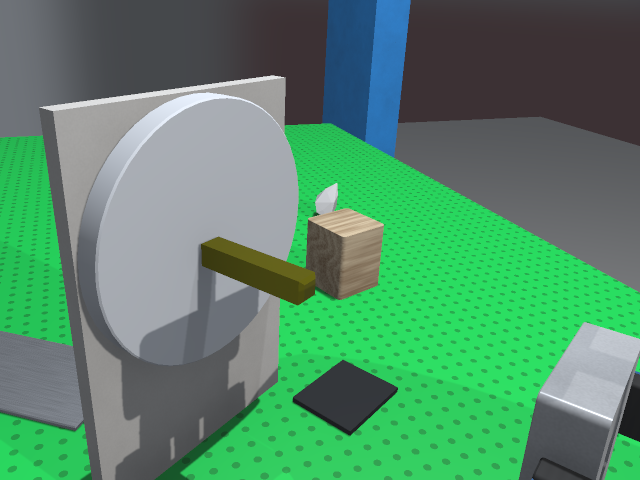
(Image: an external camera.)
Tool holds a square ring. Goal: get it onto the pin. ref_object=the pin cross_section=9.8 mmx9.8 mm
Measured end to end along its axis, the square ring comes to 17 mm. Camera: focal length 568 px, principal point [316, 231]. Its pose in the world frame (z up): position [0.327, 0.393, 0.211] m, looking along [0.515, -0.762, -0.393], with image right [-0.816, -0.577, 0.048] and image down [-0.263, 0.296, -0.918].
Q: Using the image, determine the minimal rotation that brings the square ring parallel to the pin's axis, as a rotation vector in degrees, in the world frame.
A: [0, -2, 1]
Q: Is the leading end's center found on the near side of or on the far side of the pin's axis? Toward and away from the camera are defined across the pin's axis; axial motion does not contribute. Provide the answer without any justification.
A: far side
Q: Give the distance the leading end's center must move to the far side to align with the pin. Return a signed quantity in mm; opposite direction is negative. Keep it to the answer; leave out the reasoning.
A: -7.8
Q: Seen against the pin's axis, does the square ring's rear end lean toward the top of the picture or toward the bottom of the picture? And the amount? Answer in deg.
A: 1° up
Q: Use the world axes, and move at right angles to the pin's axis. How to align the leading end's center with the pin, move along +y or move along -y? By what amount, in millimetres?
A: 0.7 mm -y
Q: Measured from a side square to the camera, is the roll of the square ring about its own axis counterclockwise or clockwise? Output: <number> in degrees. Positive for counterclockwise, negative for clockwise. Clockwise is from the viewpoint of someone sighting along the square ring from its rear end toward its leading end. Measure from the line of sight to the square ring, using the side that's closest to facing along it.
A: 34
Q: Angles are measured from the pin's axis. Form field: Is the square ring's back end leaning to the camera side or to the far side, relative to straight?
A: The back end leans 2° to the camera side.
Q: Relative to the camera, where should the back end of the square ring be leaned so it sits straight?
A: Away from the camera
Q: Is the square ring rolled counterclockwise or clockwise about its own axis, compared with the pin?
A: clockwise
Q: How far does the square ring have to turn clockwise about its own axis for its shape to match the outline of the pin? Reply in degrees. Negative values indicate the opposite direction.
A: -3
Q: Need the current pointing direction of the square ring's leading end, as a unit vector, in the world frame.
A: [1.00, -0.02, -0.03]
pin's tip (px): [309, 290]
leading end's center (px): [546, 427]
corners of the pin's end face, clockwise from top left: [304, 285], [315, 278], [314, 294], [304, 301]
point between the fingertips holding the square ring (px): [558, 432]
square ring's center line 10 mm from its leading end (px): [582, 442]
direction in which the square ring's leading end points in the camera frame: [-0.80, -0.24, 0.54]
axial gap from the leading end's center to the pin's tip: 87.0 mm
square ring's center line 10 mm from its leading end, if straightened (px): [582, 443]
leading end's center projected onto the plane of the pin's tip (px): [307, 324]
